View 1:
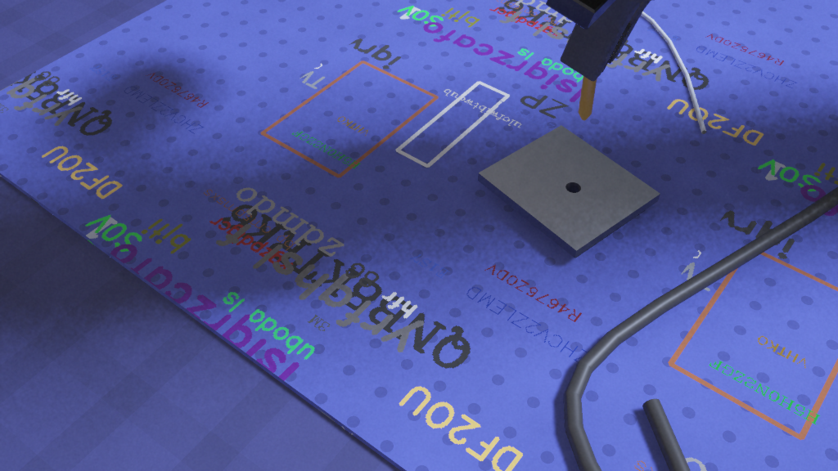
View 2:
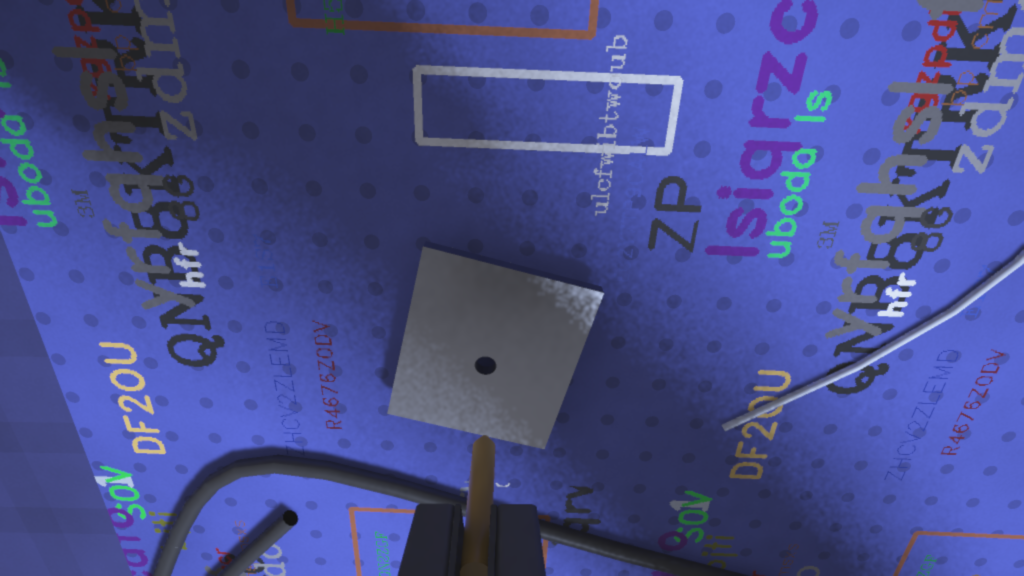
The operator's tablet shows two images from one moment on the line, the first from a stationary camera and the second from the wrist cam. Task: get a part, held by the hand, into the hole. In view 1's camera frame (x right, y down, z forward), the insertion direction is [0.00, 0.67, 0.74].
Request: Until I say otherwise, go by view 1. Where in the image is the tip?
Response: (583, 118)

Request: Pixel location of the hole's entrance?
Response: (573, 187)

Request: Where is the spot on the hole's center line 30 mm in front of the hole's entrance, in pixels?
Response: (586, 124)

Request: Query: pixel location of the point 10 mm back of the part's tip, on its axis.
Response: (587, 94)

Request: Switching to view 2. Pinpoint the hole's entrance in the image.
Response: (485, 365)

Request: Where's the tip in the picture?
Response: (484, 438)

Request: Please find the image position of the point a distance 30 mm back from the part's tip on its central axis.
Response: (476, 560)

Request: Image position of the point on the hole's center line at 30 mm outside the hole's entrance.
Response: (476, 444)

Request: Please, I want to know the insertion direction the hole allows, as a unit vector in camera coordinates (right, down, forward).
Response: [0.02, -0.42, 0.91]

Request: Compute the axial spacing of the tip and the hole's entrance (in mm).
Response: 30 mm

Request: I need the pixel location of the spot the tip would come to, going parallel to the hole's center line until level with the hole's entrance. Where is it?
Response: (492, 359)

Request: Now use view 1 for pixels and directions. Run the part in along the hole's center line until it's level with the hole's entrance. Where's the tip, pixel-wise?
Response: (570, 182)

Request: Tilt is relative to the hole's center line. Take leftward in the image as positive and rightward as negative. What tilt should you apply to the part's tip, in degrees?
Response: 3°

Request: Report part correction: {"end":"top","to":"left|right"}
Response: {"end":"top","to":"right"}

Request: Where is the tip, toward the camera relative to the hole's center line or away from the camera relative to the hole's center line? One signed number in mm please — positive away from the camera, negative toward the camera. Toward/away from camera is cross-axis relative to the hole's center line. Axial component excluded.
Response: +2

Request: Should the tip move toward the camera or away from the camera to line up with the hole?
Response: Toward
